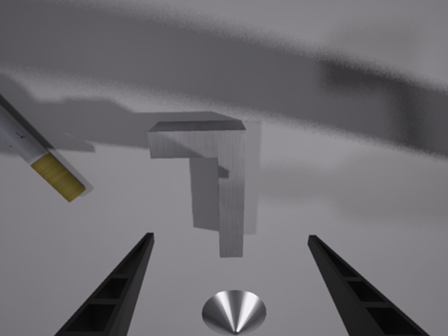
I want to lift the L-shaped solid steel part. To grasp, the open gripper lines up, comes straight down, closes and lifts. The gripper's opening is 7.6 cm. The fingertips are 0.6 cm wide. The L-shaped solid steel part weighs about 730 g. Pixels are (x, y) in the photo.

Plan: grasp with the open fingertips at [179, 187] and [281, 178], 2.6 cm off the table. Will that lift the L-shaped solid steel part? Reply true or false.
true
